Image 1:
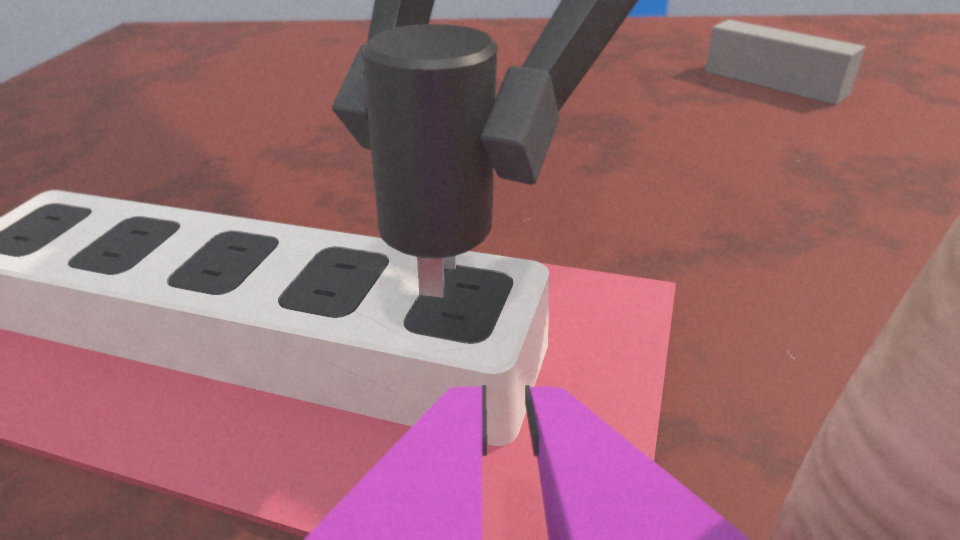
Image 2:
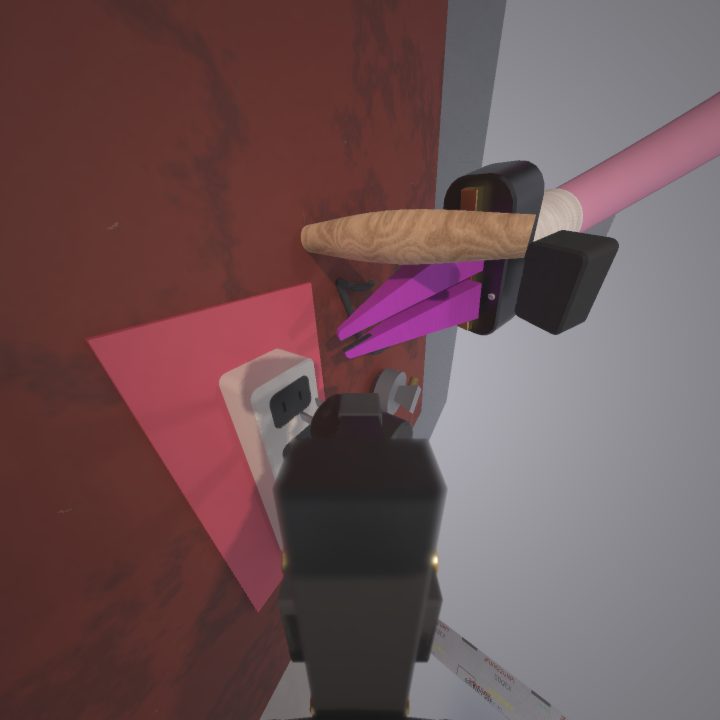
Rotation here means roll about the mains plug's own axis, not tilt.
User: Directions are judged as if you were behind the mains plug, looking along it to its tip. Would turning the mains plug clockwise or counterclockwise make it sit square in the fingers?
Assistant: clockwise

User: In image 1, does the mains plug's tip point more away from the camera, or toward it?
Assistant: away

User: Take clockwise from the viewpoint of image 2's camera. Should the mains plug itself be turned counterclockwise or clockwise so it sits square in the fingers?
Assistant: clockwise

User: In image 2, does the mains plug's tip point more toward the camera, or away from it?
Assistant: away

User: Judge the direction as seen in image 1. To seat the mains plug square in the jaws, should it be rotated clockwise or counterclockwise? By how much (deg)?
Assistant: clockwise, 13°
